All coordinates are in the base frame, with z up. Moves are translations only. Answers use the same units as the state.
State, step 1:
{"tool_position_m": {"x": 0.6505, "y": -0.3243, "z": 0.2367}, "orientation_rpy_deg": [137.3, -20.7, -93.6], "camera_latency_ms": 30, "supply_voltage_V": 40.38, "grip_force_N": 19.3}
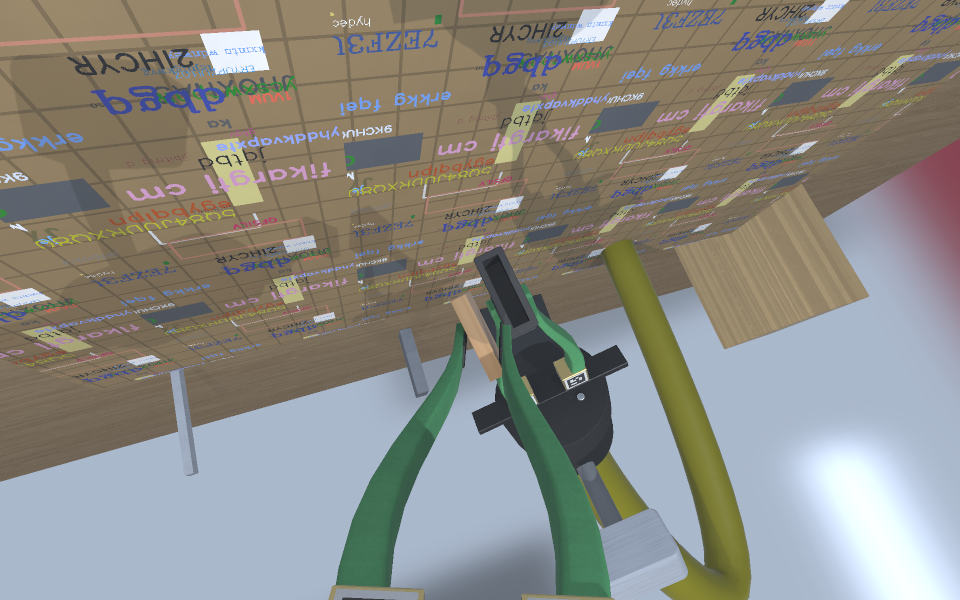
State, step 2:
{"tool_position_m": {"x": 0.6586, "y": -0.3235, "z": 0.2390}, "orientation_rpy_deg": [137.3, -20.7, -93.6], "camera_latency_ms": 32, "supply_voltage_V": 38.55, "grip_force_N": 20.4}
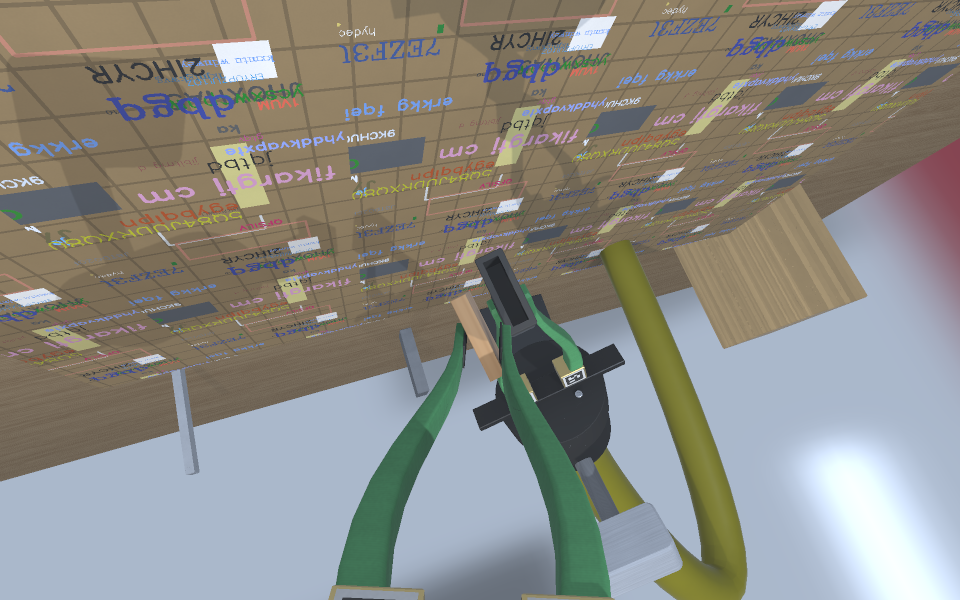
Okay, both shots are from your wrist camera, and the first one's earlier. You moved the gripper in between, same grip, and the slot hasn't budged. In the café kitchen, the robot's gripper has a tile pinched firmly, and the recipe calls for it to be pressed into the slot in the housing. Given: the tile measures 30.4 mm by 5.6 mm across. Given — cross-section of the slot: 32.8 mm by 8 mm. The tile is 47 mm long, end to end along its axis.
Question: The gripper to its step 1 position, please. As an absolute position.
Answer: {"x": 0.6505, "y": -0.3243, "z": 0.2367}
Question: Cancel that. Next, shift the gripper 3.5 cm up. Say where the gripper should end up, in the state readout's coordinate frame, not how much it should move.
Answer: {"x": 0.6586, "y": -0.3235, "z": 0.2740}
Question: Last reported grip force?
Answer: 20.4 N
